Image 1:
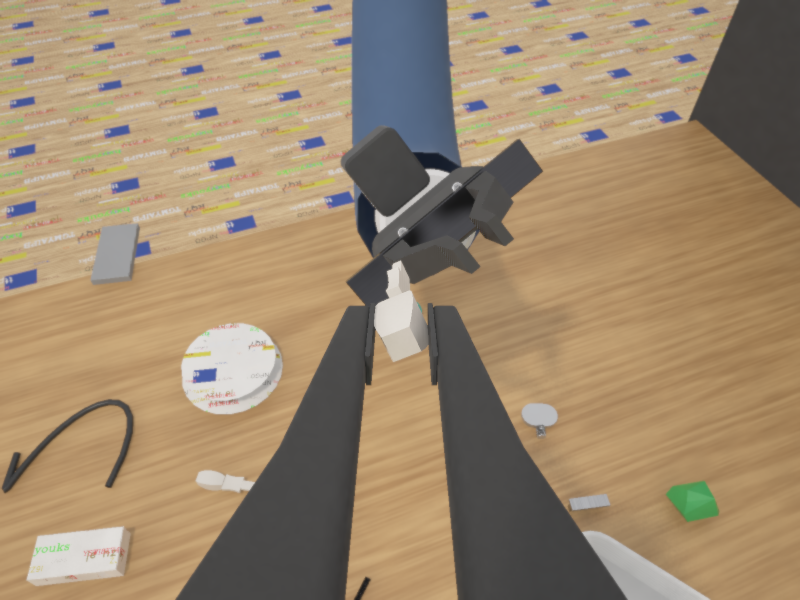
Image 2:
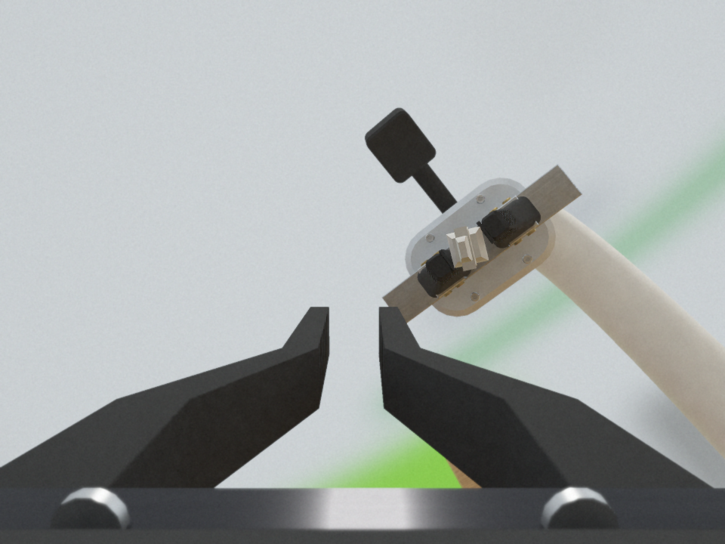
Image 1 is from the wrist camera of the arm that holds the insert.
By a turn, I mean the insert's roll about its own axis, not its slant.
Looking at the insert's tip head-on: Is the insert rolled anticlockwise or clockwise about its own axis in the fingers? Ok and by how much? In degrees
23.9° clockwise
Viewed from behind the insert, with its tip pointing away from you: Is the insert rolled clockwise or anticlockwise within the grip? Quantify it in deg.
23.9° anticlockwise
